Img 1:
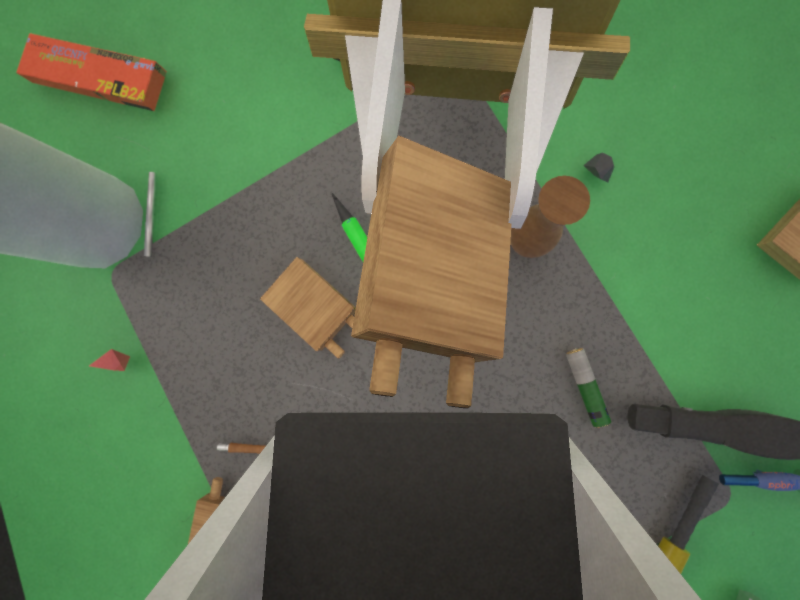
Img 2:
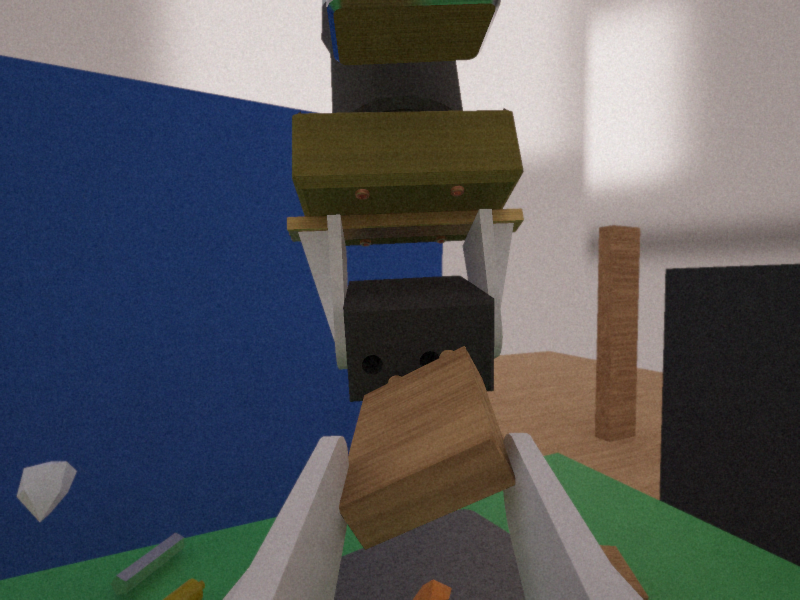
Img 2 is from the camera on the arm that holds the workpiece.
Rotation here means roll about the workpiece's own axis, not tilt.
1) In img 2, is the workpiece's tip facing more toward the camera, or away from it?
Away
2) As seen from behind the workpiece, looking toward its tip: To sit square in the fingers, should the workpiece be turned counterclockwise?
No
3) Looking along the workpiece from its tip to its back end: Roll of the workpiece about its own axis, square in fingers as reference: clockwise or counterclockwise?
Clockwise
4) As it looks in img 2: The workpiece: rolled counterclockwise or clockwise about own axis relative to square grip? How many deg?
Counterclockwise, 27°
